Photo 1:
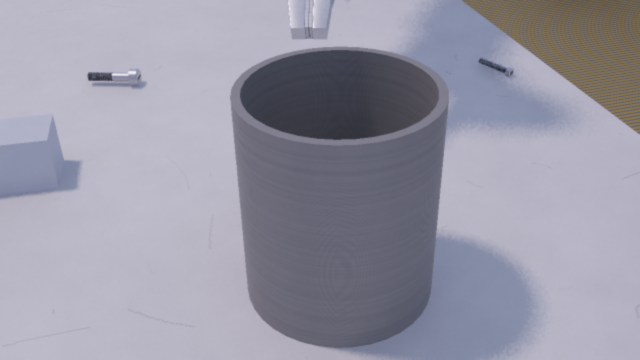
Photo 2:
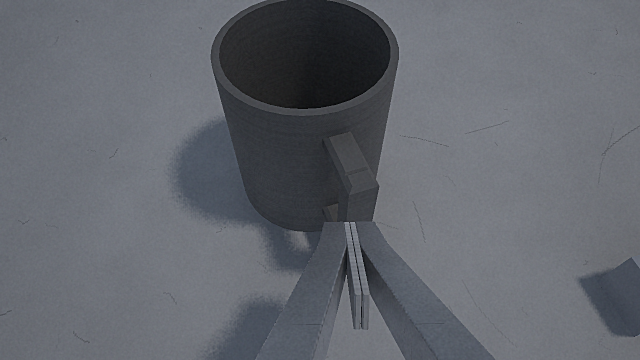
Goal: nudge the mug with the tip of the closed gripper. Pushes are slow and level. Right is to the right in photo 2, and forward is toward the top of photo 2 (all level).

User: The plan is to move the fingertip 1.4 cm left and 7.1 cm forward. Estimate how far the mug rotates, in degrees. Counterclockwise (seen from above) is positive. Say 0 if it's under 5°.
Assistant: 0

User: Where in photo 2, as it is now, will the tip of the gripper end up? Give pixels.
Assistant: [310, 87]

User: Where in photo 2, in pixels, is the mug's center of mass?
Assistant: [311, 138]

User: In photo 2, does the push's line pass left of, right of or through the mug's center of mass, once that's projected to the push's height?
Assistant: Through it

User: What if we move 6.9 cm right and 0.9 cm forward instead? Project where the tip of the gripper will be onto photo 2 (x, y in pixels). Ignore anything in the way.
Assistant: [549, 212]

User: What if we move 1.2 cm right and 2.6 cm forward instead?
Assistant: [379, 172]

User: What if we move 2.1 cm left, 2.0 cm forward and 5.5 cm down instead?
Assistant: [295, 251]

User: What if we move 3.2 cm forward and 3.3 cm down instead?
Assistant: [342, 205]

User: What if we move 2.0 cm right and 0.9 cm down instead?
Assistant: [405, 248]

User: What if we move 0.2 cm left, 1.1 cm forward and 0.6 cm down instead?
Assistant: [341, 215]

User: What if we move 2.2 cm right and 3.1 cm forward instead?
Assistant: [403, 161]
